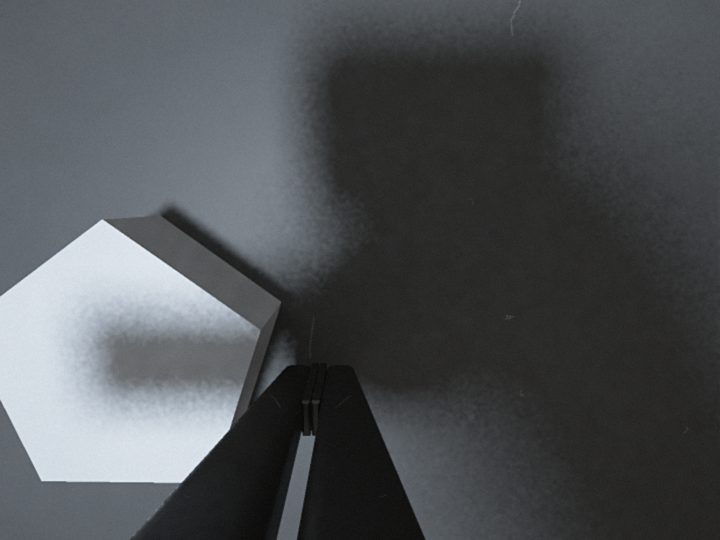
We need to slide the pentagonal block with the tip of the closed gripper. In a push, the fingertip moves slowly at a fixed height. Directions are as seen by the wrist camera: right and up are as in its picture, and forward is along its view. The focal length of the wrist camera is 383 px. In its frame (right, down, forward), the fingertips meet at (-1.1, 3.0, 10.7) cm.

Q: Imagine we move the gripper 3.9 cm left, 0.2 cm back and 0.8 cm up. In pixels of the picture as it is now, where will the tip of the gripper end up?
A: (176, 349)

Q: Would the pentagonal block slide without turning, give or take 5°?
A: Yes.

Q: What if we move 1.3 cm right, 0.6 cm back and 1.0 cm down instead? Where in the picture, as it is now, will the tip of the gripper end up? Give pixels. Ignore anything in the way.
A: (367, 419)
